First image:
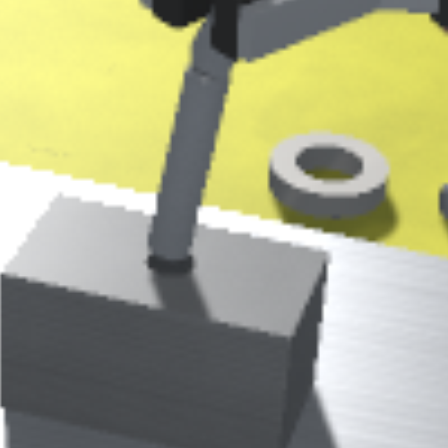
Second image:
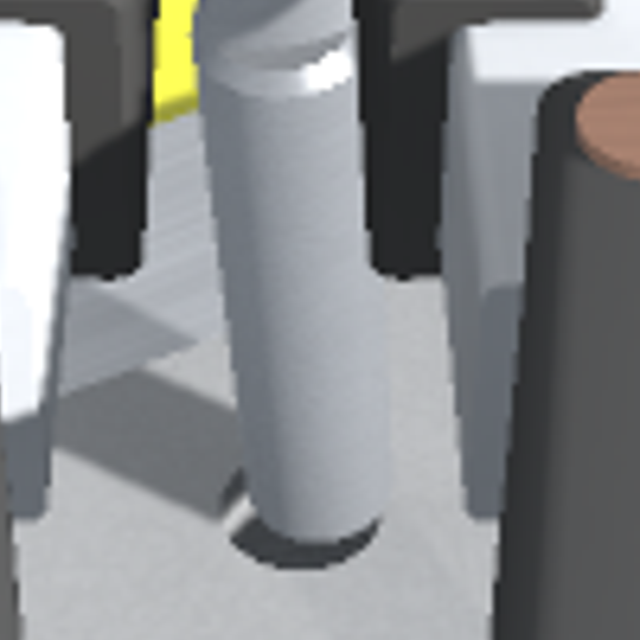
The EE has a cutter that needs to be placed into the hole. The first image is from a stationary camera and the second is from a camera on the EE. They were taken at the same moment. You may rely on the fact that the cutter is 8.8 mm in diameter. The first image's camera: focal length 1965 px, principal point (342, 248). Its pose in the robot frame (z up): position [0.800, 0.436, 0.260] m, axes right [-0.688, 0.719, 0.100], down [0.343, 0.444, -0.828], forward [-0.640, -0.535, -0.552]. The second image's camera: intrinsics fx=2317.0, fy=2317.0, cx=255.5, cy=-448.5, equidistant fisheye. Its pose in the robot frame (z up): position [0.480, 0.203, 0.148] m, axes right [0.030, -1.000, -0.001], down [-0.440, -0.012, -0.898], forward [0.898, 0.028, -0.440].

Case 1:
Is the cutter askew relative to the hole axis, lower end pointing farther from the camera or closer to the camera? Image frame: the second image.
Farther
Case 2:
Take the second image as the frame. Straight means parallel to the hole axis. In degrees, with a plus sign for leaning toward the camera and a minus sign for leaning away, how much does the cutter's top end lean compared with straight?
+8°
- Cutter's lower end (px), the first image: (167, 251)
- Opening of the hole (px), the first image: (170, 262)
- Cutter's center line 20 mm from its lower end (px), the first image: (187, 165)
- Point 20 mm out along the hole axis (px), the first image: (176, 177)
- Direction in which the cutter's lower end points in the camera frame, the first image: [-0.24, 0.84, 0.49]
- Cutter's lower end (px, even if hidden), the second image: (320, 489)
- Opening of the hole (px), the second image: (300, 509)
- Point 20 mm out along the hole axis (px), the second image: (304, 278)
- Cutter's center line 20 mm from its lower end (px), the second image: (303, 289)
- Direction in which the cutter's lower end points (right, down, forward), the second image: [0.07, 0.83, 0.55]
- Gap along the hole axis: 2.0 mm
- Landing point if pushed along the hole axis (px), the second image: (319, 510)
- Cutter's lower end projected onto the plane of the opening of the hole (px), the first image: (167, 259)
